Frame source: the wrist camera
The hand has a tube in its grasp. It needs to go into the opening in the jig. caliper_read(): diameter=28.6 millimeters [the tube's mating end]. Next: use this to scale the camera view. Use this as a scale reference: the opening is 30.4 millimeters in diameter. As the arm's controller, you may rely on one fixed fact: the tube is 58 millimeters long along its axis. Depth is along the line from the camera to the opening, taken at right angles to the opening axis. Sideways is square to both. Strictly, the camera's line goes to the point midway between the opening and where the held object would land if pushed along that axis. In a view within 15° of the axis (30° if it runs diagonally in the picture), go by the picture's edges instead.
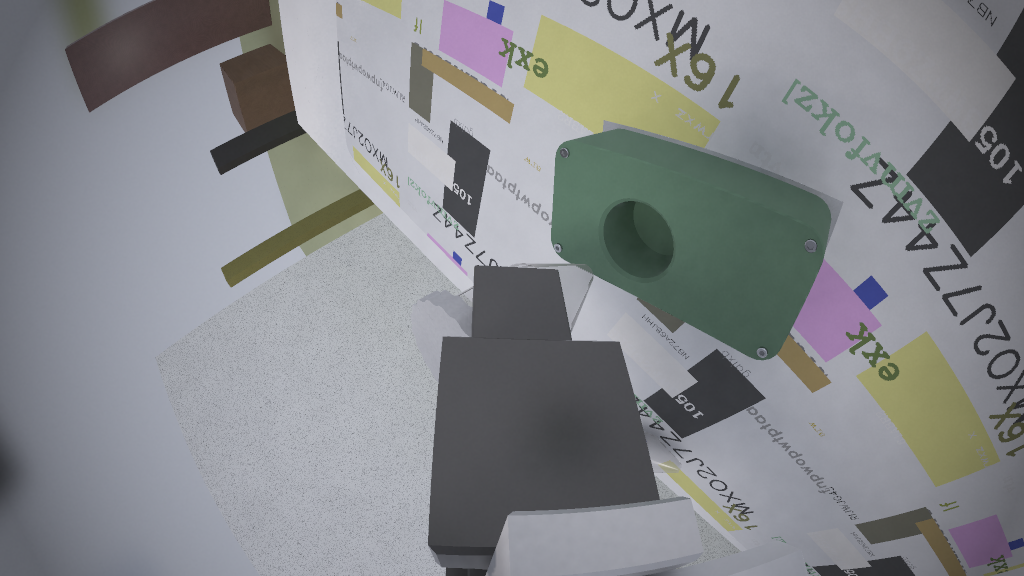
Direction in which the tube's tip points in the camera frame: [0.71, -0.42, 0.57]
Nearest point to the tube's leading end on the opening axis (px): (598, 266)
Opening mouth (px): (635, 241)
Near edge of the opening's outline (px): (663, 222)
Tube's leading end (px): (585, 273)
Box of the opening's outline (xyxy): [601, 202, 671, 279]
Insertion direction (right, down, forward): [0.71, -0.42, 0.57]
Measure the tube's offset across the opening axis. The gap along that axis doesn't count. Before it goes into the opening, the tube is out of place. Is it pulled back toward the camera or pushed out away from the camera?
Pushed out
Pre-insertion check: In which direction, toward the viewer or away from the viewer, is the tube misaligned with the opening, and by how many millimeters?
Away from the viewer, 7 mm
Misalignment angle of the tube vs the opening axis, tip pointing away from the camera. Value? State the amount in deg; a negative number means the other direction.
0.0
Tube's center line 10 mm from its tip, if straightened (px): (566, 285)
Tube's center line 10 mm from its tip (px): (566, 285)
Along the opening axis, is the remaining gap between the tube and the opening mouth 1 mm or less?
No
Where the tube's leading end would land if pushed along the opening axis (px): (622, 248)
